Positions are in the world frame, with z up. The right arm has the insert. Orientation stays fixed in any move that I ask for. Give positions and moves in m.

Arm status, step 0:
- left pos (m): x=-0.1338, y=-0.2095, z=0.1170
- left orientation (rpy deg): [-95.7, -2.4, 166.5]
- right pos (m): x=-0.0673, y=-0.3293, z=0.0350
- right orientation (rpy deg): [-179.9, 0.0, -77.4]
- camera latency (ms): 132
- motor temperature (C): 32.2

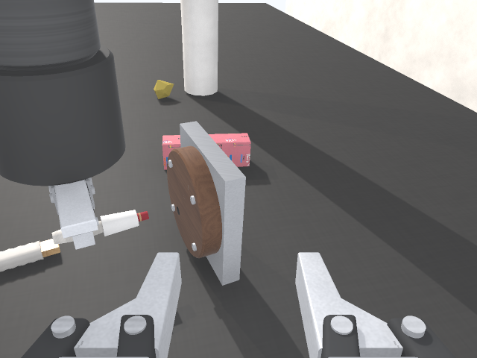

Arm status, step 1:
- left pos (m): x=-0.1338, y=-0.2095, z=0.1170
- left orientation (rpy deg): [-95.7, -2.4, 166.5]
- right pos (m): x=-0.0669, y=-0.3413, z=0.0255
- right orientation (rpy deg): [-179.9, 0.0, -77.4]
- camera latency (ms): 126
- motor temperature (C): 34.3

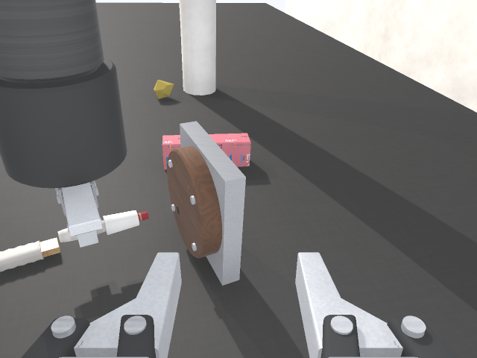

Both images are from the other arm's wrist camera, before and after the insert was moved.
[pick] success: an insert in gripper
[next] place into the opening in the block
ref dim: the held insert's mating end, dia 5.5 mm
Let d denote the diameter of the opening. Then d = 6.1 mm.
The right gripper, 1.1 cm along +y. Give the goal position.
x=-0.0669, y=-0.3303, z=0.0255
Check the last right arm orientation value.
[-179.9, 0.0, -77.4]
